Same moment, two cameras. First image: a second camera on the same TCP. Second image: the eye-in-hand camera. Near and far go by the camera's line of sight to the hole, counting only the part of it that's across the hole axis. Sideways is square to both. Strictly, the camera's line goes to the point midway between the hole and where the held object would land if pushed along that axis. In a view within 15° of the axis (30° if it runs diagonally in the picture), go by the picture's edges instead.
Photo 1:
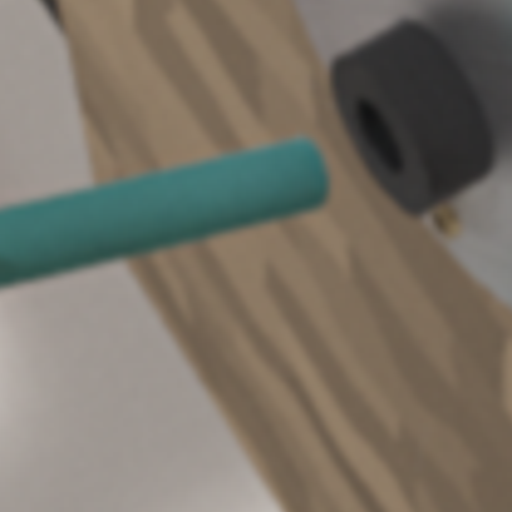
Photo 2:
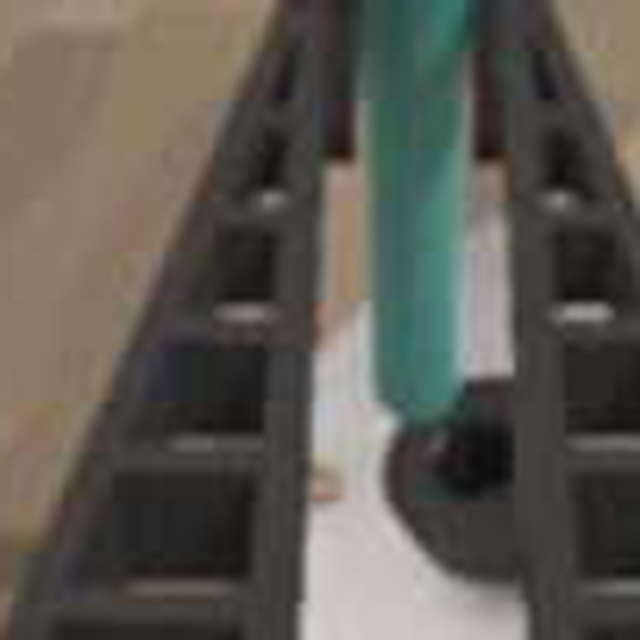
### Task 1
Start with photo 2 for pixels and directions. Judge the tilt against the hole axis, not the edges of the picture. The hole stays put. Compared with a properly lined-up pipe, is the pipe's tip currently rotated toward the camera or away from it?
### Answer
The tip is rotated 11° away from the camera.

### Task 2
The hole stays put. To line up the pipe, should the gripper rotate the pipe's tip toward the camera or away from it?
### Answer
Rotate the tip 11° toward the camera.

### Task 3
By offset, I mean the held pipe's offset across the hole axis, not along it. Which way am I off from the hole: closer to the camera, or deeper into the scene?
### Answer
Deeper into the scene.

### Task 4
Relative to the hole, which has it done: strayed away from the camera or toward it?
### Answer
away

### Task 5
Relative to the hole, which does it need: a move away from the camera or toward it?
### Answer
toward

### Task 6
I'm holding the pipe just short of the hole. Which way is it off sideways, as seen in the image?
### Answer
Left.

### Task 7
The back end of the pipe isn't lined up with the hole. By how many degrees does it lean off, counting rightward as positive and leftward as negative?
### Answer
+16°

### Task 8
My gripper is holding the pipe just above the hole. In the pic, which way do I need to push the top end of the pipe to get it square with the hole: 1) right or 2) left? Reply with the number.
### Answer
2
